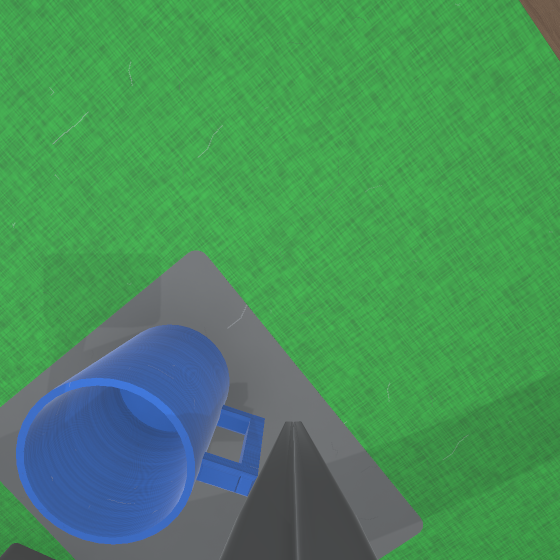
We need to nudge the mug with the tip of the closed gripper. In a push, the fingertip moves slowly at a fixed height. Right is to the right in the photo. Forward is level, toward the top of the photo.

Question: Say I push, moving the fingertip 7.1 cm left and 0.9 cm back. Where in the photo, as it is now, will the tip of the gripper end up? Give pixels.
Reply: (144, 447)

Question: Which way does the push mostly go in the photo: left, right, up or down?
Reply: left

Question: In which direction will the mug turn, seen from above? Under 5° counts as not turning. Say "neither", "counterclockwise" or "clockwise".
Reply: neither

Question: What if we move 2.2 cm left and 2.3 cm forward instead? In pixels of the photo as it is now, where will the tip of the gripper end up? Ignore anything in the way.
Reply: (246, 383)

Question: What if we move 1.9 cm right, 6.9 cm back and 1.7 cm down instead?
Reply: (327, 530)

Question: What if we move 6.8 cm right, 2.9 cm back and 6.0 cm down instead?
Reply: (395, 419)

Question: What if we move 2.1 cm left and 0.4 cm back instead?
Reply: (248, 439)
